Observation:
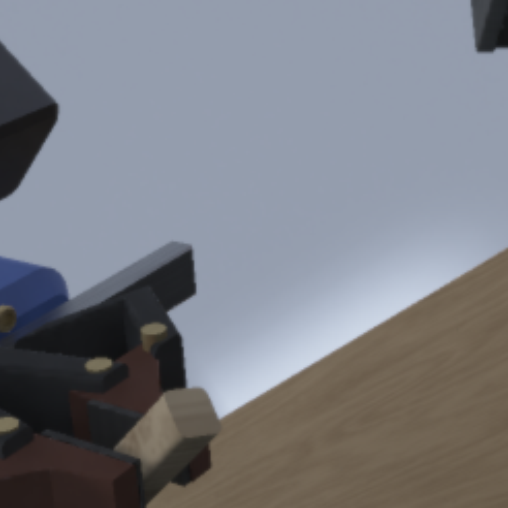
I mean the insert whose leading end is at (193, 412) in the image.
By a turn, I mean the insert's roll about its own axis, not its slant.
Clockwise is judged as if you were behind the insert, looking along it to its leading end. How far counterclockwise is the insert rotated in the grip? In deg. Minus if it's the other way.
23
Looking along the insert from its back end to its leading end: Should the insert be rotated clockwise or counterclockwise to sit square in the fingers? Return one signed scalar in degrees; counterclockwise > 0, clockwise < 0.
-23
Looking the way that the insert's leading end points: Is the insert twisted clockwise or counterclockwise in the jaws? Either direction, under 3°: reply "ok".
Counterclockwise
